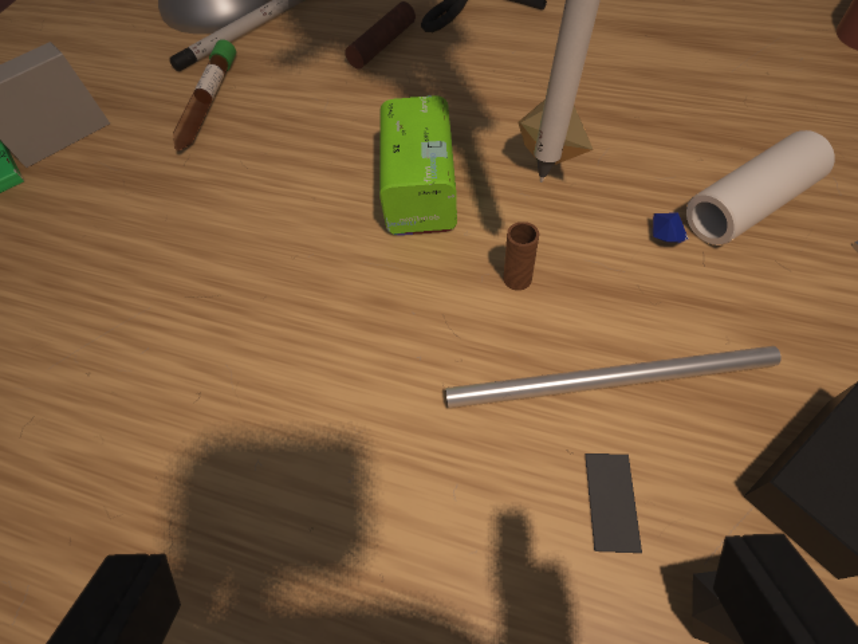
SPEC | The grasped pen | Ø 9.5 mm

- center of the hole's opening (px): (523, 233)
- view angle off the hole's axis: 40 degrees
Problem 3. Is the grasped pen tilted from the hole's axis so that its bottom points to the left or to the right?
left
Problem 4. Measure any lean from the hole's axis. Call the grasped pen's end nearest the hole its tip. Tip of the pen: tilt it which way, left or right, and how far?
4° to the right
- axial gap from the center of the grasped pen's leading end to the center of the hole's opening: 30.2 mm
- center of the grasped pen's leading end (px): (541, 181)
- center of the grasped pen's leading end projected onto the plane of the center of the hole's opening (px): (533, 234)
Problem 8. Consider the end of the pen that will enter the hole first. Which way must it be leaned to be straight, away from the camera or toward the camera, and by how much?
Away from the camera, 10°
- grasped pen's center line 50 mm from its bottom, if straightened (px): (560, 54)
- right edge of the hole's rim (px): (536, 235)
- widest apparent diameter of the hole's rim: 26 px
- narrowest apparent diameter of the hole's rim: 20 px
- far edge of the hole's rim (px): (524, 224)
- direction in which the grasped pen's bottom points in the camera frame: [-0.04, 0.64, 0.77]
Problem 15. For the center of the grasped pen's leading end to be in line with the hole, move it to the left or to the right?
left
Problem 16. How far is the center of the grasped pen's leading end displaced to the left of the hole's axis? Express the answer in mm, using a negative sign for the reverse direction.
-4.2
